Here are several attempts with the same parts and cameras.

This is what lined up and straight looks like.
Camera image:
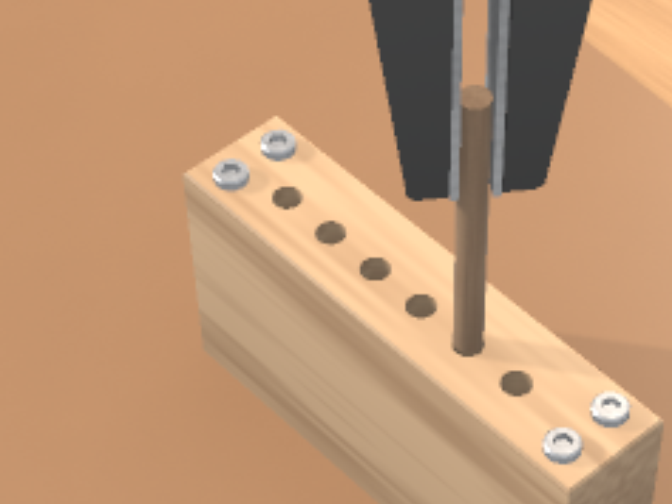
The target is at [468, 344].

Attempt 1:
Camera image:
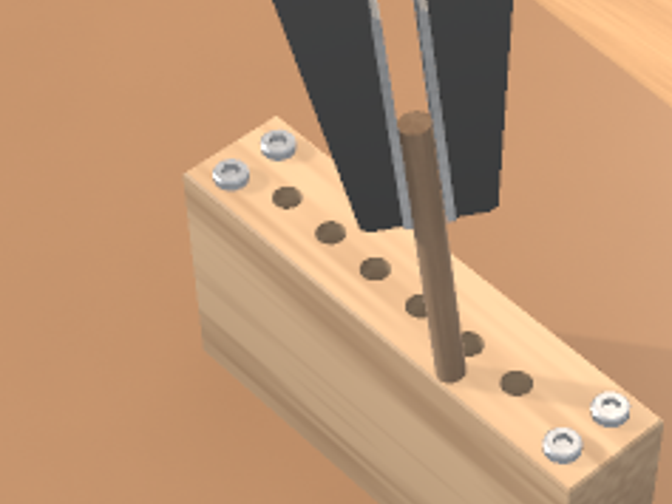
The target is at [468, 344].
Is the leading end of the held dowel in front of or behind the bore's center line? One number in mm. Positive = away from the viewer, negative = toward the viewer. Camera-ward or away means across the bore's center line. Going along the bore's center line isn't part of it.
-5.1
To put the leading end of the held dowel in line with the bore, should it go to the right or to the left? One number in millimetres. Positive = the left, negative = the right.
-2.1
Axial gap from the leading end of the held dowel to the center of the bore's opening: 0.4 mm

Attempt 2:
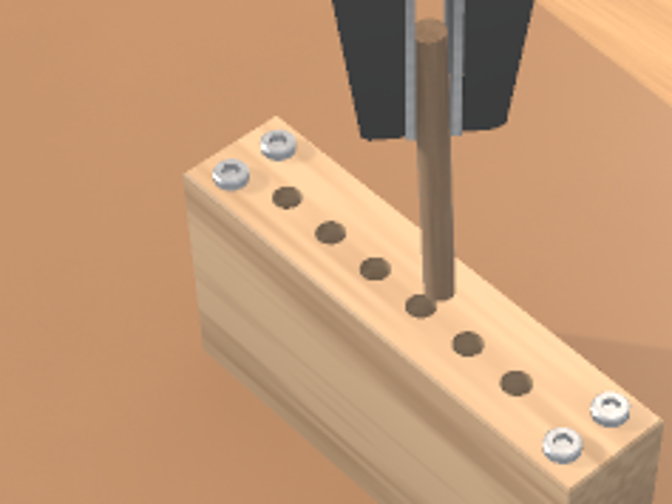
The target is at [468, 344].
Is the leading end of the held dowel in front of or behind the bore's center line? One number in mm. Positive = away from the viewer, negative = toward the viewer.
-1.6
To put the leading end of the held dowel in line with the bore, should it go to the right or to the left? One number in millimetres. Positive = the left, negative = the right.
-3.8
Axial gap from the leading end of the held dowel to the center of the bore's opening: 12.2 mm
